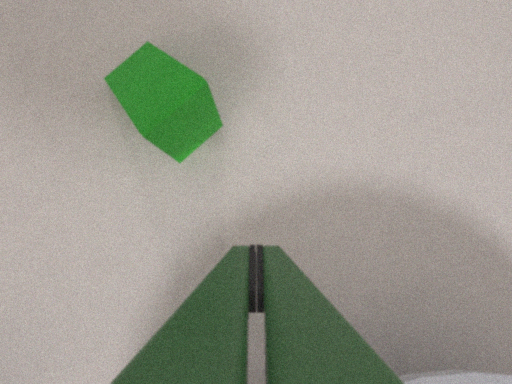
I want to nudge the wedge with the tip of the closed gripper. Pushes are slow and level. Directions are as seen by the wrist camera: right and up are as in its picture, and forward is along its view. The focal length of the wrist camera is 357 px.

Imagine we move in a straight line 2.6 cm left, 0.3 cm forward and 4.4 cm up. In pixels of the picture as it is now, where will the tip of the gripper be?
(172, 108)

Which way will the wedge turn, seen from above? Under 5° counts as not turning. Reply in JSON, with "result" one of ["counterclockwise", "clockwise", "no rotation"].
{"result": "no rotation"}

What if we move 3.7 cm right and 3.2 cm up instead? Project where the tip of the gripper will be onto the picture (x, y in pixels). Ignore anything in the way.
(380, 144)

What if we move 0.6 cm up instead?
(256, 233)

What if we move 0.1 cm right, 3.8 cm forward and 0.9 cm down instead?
(258, 259)

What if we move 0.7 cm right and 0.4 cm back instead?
(282, 256)

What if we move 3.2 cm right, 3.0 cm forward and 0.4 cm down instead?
(339, 249)

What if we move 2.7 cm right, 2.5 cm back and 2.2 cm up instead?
(373, 173)

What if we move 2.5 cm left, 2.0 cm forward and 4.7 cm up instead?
(185, 111)
